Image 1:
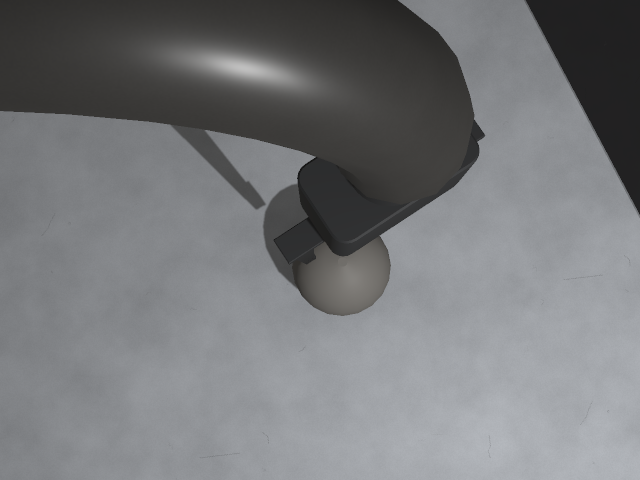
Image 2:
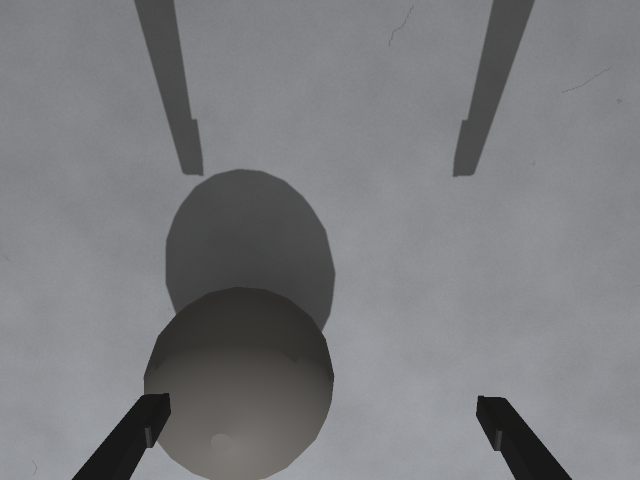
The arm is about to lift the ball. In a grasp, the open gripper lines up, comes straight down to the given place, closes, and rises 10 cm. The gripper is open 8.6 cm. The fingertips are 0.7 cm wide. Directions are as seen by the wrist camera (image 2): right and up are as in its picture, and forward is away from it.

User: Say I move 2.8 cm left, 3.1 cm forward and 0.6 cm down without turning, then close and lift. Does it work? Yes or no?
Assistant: Yes

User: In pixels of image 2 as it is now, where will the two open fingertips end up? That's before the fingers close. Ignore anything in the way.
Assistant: [121, 386] and [365, 387]

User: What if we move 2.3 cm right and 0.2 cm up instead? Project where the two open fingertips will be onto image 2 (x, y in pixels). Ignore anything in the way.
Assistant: [251, 394] and [557, 397]

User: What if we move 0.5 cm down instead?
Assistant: [170, 421] and [476, 424]

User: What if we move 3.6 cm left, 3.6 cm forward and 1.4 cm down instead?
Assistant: [103, 404] and [340, 406]

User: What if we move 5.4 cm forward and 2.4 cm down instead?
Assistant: [215, 414] and [429, 415]

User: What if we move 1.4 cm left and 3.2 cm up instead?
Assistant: [120, 289] and [426, 291]
